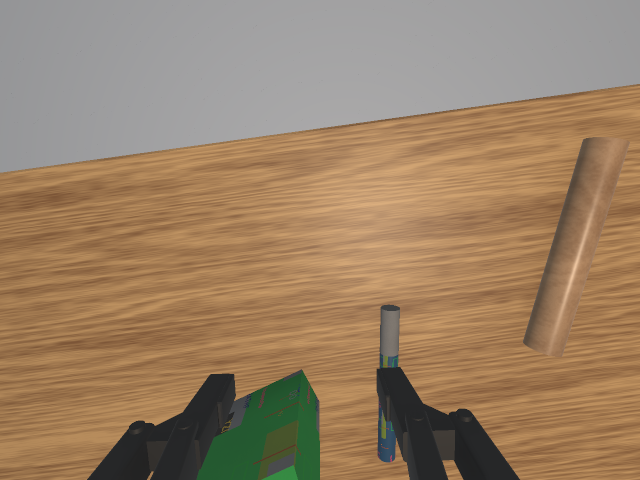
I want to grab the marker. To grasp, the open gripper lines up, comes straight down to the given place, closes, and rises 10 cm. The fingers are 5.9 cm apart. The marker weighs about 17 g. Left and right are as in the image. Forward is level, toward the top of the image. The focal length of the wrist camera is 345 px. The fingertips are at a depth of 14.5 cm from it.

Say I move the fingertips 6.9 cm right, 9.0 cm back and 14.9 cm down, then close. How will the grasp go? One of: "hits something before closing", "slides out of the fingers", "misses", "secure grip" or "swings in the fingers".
secure grip
